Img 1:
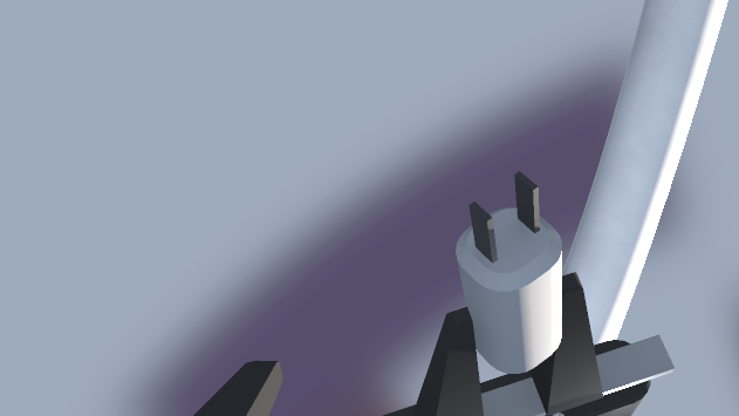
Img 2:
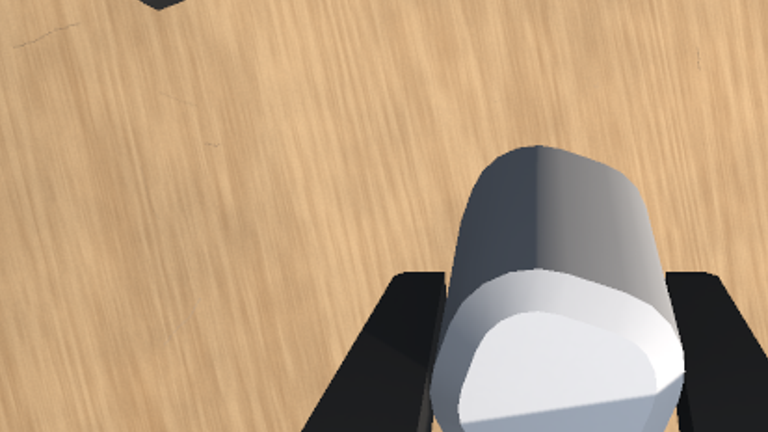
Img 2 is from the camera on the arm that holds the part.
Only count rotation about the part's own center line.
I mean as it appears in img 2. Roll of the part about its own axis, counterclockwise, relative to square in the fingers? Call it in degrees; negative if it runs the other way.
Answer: -20.0
